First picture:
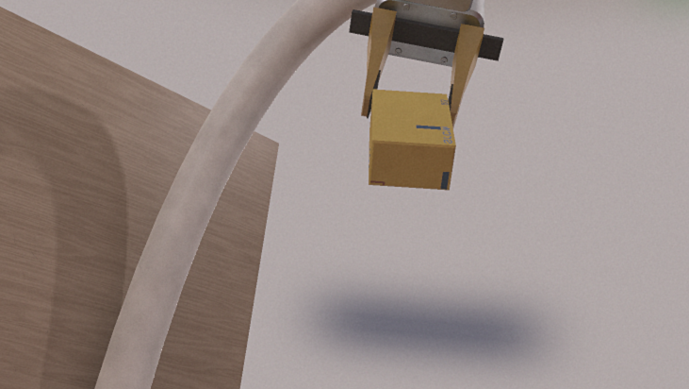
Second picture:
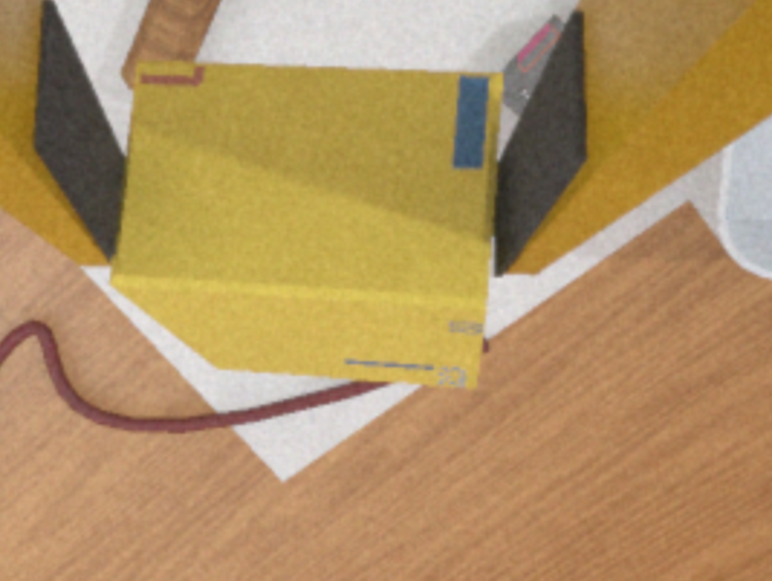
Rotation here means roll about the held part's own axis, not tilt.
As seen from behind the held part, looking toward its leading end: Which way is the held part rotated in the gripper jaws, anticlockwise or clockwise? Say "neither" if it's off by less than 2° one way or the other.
clockwise

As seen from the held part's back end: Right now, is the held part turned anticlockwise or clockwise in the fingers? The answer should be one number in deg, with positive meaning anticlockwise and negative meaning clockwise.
-4

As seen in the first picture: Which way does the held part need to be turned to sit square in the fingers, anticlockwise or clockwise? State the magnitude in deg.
clockwise, 4°
